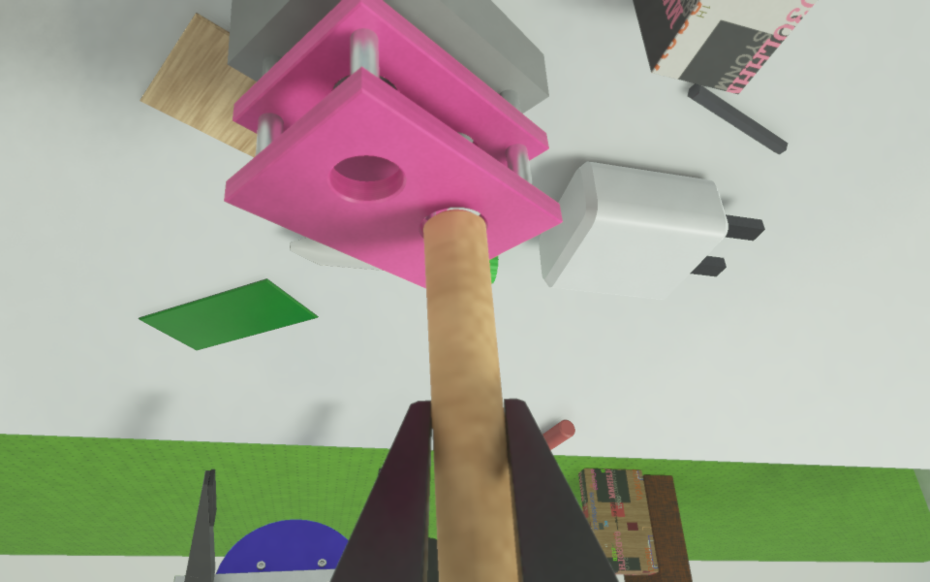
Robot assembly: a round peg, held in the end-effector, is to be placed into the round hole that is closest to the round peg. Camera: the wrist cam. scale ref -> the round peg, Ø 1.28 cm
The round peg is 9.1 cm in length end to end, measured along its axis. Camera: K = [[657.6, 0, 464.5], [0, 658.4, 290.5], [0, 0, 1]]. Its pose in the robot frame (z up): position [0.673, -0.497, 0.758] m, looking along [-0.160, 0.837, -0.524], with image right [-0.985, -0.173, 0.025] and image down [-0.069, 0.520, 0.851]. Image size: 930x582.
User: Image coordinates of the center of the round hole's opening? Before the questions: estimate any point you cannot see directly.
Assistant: [453, 228]

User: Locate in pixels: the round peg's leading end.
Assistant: [454, 223]

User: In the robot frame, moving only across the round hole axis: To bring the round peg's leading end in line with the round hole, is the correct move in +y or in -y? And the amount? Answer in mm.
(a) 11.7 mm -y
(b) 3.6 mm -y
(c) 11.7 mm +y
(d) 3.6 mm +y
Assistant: d

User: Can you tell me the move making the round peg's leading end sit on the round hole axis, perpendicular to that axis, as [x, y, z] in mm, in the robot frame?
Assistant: [-0.5, 3.6, -0.2]

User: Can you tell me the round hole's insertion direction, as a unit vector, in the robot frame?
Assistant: [0.07, -0.05, -1.00]

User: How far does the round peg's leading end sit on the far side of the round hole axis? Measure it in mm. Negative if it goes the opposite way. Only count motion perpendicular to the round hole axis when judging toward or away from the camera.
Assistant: -3.6

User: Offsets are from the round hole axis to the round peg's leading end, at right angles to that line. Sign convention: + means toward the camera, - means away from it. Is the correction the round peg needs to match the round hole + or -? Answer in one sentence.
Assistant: The correction is -.

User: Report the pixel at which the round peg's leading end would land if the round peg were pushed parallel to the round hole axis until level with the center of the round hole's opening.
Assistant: [453, 218]

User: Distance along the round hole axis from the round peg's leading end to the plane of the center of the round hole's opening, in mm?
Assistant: 1.3 mm

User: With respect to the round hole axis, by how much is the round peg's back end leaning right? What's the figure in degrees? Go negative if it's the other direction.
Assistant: -1.0

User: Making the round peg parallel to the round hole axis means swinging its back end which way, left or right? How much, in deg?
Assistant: 1.0° right

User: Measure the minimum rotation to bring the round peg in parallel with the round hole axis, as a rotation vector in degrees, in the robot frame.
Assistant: [0, -1, 0]

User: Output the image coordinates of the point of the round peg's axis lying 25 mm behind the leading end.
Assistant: [462, 334]

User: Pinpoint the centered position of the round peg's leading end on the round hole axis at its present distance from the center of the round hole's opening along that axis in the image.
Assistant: [453, 233]
